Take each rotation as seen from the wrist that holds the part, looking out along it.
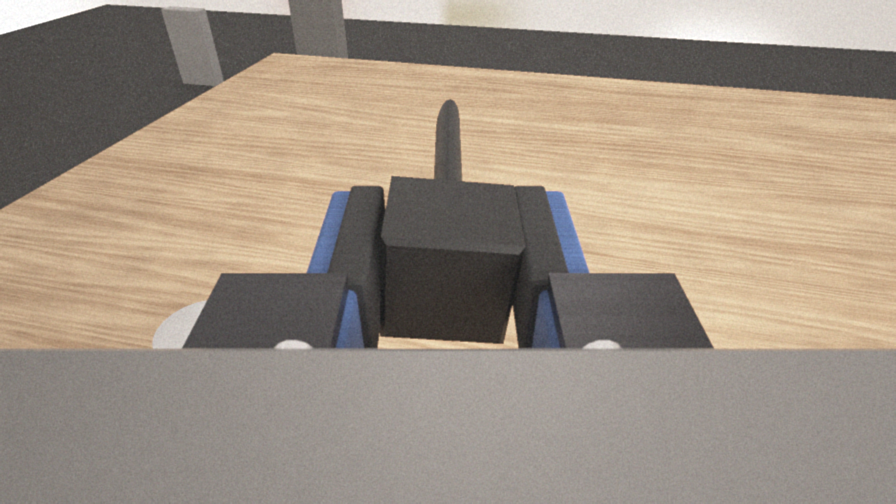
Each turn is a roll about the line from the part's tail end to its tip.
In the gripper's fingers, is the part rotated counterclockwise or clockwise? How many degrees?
clockwise, 5°
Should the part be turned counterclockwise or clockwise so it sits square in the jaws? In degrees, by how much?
counterclockwise, 5°
